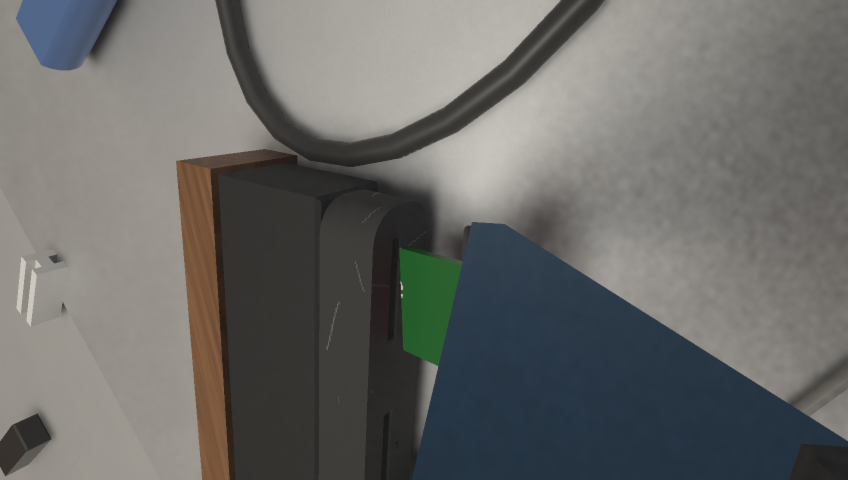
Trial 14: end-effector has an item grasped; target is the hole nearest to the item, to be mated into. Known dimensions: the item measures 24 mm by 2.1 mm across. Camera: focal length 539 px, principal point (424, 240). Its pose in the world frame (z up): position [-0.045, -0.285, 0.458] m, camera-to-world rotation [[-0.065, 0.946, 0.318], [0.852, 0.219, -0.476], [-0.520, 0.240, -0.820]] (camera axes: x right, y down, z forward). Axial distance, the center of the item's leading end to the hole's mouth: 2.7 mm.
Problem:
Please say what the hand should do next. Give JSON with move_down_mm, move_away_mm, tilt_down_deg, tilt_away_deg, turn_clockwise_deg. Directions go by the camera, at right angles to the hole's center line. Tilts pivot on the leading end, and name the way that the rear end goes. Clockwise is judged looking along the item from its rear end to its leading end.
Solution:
{"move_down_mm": -0.9, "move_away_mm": -0.5, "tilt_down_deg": -2, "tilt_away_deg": 16, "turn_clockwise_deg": 1}
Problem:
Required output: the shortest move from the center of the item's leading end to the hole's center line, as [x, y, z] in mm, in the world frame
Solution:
[-1.0, 0.0, 0.0]
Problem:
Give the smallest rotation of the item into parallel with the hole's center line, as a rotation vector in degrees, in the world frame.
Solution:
[-15, 0, -6]
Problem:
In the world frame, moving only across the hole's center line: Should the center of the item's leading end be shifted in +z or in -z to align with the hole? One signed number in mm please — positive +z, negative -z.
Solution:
0.0
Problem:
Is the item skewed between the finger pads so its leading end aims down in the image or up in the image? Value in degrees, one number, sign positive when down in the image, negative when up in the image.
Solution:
6
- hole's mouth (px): (394, 291)
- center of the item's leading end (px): (404, 298)
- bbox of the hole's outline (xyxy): [388, 237, 400, 342]
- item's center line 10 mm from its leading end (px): (436, 310)
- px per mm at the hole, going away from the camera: 2.2
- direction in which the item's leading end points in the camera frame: [-0.69, -0.17, 0.70]
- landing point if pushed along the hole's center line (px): (394, 295)
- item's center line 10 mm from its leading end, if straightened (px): (443, 311)
